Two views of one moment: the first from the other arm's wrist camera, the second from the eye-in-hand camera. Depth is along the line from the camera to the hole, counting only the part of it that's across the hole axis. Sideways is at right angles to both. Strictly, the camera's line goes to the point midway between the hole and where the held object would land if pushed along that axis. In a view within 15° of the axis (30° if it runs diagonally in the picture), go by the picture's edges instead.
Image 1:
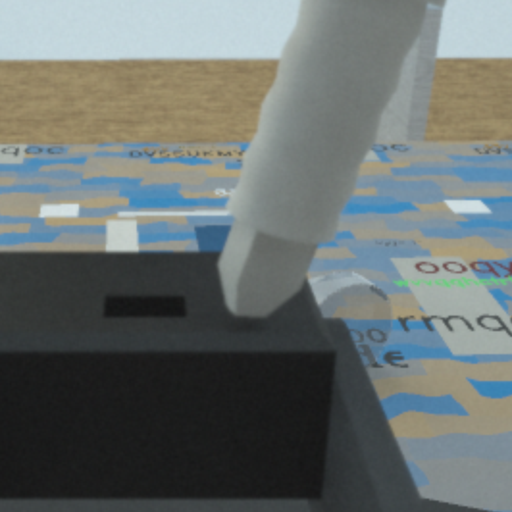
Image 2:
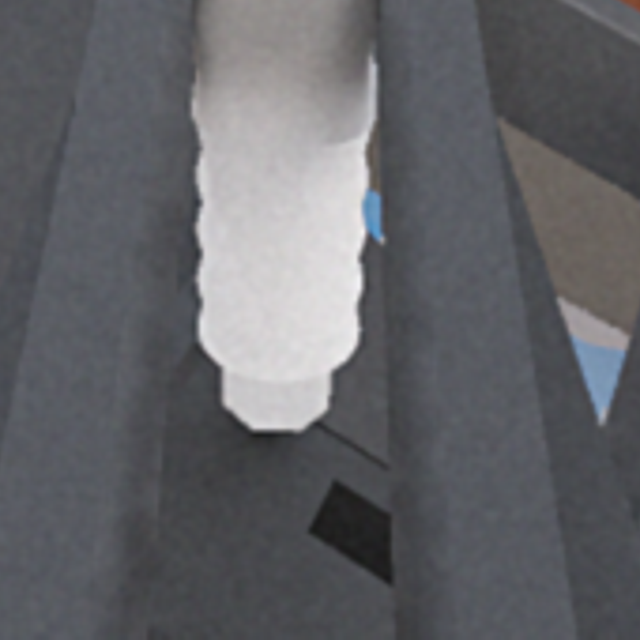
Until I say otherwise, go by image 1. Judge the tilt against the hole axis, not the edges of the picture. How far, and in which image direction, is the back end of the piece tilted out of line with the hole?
16.6° to the right
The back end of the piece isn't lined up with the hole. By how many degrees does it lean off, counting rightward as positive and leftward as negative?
+16.6°
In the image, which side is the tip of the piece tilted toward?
Left
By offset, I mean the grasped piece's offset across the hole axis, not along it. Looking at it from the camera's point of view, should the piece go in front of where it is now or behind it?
behind
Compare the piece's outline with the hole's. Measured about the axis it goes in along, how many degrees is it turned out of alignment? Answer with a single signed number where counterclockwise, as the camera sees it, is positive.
+23.1 degrees
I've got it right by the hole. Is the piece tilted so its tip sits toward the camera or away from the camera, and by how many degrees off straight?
Tip toward the camera, 1.5°
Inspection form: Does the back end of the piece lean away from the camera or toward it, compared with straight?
The back end leans 1.5° away from the camera.
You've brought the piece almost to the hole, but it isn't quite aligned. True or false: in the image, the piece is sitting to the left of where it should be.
False
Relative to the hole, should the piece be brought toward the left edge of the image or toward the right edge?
It should be brought toward the left edge.
